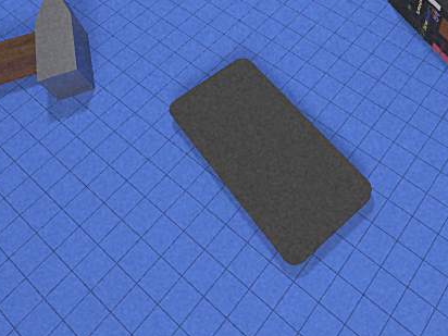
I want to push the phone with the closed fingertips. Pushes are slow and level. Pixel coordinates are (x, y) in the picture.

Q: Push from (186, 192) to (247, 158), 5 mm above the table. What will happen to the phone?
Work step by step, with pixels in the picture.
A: In the picture, it goes mostly right.
The center of mass is at (265, 148).
The push's line passes through the center of mass.
Pushing right, through the center of mass, slides it with almost no turn.
Answer: It slides along with almost no turn.
